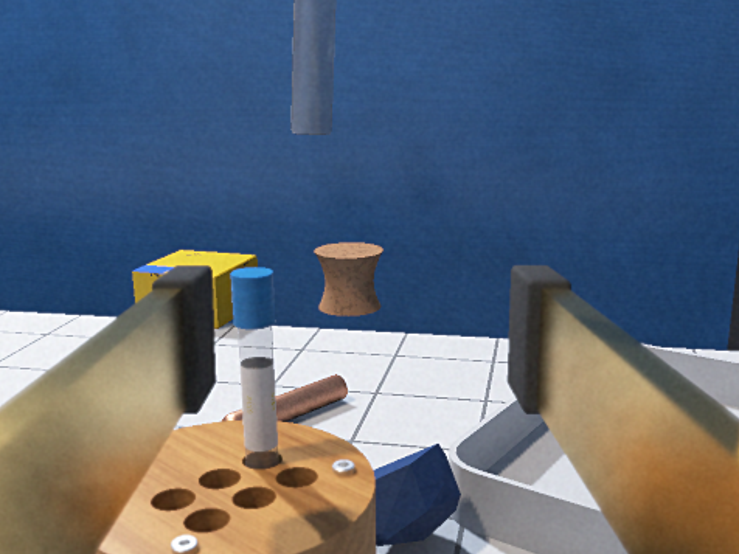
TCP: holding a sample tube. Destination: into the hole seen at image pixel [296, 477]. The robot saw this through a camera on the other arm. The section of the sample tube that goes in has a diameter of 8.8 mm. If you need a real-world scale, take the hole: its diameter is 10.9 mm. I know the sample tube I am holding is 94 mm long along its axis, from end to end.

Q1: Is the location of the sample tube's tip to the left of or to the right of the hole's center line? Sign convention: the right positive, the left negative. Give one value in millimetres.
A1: 6.5

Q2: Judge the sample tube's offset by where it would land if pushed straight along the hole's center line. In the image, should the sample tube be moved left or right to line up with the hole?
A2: Left

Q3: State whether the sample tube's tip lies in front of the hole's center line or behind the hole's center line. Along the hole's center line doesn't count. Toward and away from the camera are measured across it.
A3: In front

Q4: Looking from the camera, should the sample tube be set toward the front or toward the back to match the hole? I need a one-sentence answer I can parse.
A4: It should be set toward the back.

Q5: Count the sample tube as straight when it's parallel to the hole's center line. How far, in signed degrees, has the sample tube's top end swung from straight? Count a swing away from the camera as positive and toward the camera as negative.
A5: +4°

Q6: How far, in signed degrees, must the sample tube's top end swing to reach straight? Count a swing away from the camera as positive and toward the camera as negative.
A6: -4°

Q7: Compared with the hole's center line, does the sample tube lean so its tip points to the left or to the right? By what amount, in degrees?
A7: Left, 4°

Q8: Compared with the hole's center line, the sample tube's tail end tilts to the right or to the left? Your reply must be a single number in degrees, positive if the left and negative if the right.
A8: -4

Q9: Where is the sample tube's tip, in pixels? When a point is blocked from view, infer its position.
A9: (311, 134)

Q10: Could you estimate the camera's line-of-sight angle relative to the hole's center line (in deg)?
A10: 62°

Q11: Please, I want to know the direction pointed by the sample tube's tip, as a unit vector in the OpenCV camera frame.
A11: [-0.04, 0.98, 0.22]

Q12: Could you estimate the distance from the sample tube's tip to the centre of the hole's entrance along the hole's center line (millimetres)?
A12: 88.1 mm

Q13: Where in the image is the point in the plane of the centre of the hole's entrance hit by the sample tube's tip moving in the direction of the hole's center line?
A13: (323, 497)

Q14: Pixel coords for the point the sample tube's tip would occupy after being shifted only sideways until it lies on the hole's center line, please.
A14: (281, 130)
